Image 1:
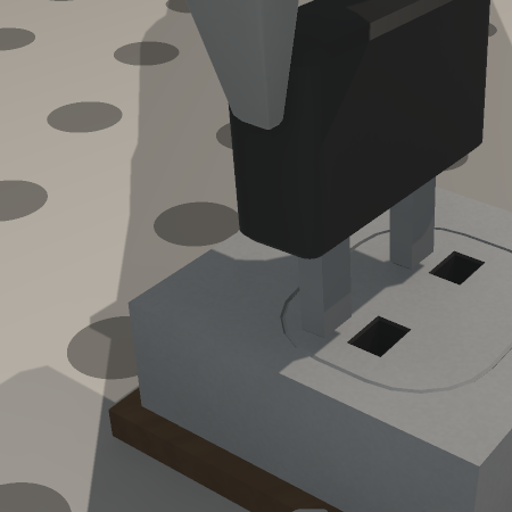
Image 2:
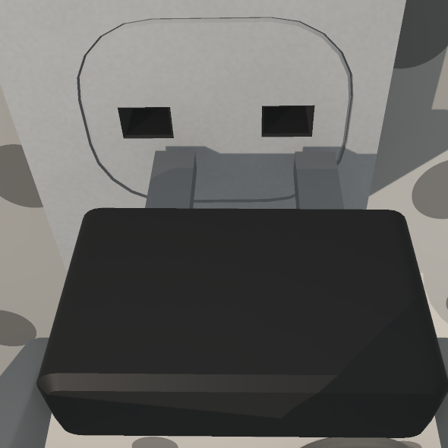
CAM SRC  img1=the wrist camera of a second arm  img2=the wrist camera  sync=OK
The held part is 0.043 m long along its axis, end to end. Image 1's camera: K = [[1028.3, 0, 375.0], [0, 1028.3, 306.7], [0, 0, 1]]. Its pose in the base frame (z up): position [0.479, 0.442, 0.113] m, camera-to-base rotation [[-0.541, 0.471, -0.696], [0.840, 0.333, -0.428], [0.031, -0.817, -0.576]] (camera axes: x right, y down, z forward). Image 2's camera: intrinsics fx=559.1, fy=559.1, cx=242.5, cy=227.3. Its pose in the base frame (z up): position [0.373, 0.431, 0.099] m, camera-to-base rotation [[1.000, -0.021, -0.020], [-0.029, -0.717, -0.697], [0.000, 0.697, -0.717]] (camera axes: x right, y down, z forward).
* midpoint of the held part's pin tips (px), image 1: (371, 290)
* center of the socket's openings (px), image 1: (420, 300)
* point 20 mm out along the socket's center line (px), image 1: (428, 180)
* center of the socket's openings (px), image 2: (216, 122)
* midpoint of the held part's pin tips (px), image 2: (245, 159)
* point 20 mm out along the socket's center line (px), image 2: (211, 208)
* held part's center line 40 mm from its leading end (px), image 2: (242, 390)
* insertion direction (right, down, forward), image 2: [0.00, -0.70, 0.72]
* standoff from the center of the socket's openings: 1.7 mm
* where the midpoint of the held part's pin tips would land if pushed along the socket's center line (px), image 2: (245, 152)
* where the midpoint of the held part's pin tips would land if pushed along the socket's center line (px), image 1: (371, 300)
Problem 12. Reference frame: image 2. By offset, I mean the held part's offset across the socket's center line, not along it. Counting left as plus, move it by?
4.6 mm
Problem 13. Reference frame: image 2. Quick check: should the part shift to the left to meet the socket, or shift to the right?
It should shift to the left.
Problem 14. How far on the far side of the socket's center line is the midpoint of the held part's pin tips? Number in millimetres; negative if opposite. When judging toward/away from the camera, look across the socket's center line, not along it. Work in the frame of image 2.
5.7
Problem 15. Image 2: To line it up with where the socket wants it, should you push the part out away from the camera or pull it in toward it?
Pull in
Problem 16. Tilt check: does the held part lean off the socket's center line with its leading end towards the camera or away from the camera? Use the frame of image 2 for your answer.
towards
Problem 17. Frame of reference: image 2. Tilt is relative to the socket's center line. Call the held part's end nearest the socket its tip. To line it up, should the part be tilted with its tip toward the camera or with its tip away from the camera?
Tilt it 3° with its tip away from the camera.
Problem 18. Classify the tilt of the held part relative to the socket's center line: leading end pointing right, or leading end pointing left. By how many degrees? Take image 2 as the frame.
0 degrees
